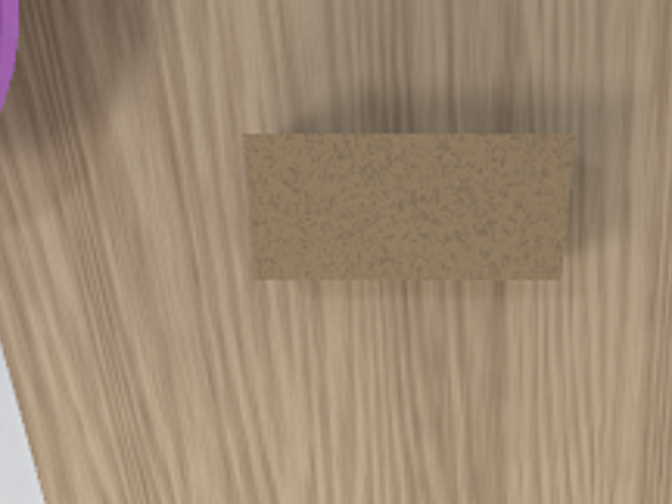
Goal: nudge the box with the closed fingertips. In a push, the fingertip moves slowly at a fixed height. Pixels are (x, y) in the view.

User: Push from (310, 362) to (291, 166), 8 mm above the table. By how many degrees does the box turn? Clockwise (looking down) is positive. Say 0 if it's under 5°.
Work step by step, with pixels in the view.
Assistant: In the view, it goes mostly up.
The center of mass is at (406, 208).
The push's line passes left of the center of mass.
Pushing up, left of the center of mass, turns it clockwise.
Answer: 42
